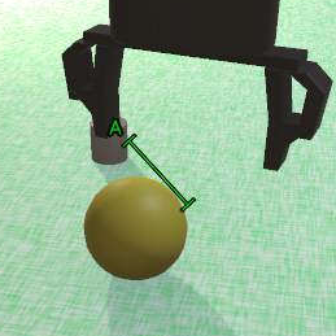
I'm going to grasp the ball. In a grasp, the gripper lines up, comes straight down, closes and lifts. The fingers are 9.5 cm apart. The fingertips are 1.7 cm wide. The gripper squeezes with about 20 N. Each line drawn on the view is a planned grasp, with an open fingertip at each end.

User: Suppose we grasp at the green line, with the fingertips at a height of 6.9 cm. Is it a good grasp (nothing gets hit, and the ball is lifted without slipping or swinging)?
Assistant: No.
